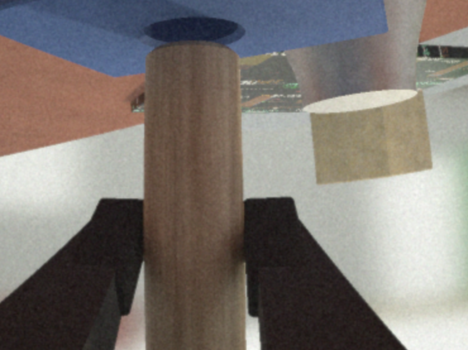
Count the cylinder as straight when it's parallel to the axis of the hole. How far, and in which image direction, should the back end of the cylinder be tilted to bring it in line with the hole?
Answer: 3° to the right
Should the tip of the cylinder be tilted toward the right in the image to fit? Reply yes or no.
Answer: no
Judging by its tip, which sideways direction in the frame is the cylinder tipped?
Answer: Right
